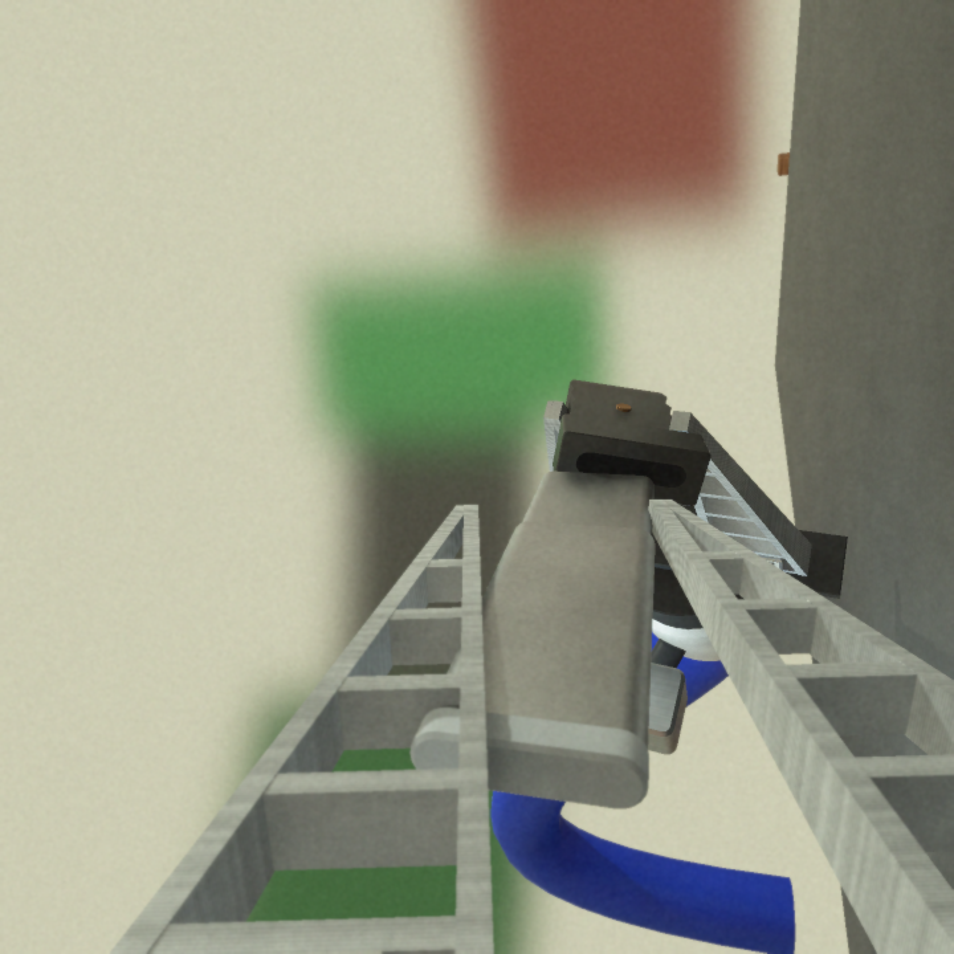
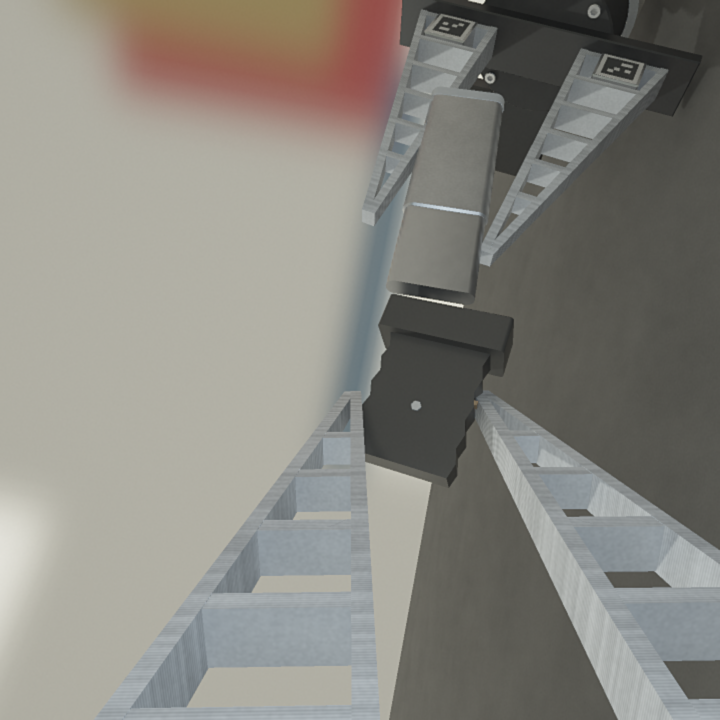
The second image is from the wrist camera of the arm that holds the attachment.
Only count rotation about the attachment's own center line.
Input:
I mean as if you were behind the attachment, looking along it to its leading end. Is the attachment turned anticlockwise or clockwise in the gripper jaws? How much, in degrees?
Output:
13° anticlockwise
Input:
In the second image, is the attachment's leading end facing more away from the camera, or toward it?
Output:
away
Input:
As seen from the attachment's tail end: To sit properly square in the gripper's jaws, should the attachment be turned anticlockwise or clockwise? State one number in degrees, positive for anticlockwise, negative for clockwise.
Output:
-13
